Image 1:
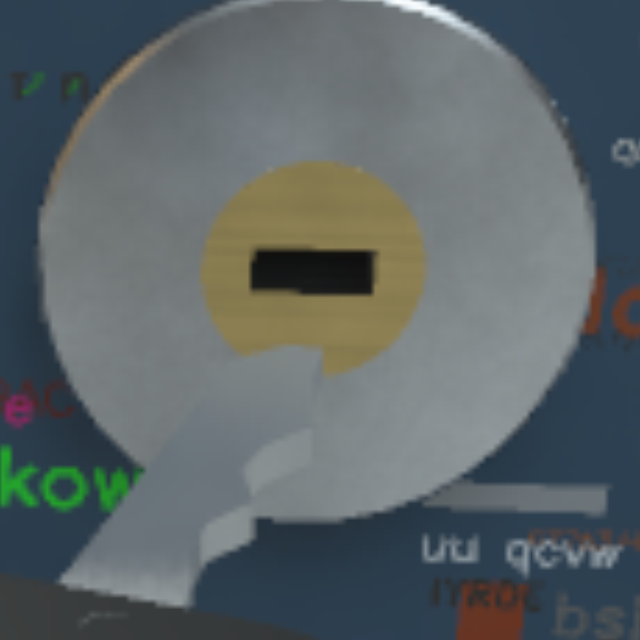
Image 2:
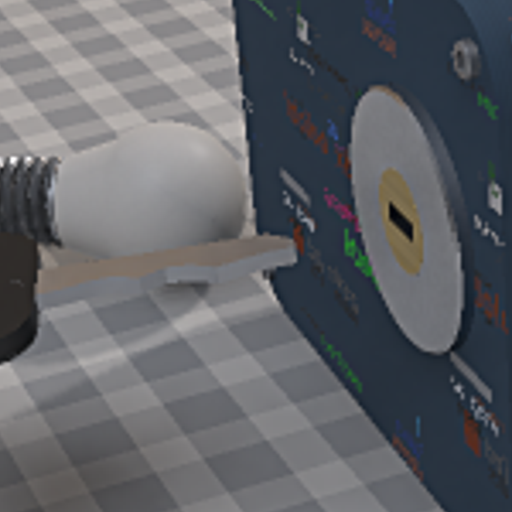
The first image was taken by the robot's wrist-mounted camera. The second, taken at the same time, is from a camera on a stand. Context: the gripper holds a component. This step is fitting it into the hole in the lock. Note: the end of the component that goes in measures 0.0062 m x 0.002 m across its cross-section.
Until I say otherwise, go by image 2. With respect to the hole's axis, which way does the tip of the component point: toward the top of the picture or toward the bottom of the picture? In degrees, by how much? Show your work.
Tip at x=295, y=250
30 mm back along its center line: x=29, y=292
If it were straight, that would be at x=33, y=314
The difference has a component of 23.0 px toward the top of the picture
At about 9.14 px/mm, that's 23.0 / 9.14 = 2.5 mm
Its back end leans asin(2.5 / 30) = 5° that way, so its tip points toward the bottom of the picture
Answer: Down, 5°
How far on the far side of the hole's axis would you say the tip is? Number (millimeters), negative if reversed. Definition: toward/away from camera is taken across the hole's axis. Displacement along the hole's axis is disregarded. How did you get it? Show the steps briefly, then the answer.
Image 2: tip at x=295, y=250, hole at x=401, y=221
Image 1: tip at x=305, y=365, hole at x=312, y=271
Let g be the gap along the axis, d the offset away from image 2's camera, and s the offset downward in image 2
s ≈ 0.4 mm
In image 2 it looks 11.9 mm out along the axis: 0.95 g + 0.32 d = 11.9
In image 1 it looks -0.6 mm across the axis (right is positive): -0.93 d + 0.36 s = -0.6
Solving: g = 12.3 mm, d = 0.8 mm
Answer: 0.8
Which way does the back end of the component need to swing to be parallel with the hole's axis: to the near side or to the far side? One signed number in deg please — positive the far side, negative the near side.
-17
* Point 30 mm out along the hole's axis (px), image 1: x=324, y=490
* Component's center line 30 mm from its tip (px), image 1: x=108, y=637
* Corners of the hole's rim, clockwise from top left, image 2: x=388, y=199, x=412, y=223, x=413, y=244, x=389, y=220
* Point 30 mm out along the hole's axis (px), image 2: x=142, y=284
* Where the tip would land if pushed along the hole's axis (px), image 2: x=399, y=225
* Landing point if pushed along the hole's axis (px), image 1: x=301, y=283
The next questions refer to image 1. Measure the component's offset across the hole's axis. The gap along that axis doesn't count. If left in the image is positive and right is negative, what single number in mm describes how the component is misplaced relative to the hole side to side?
+0.6 mm
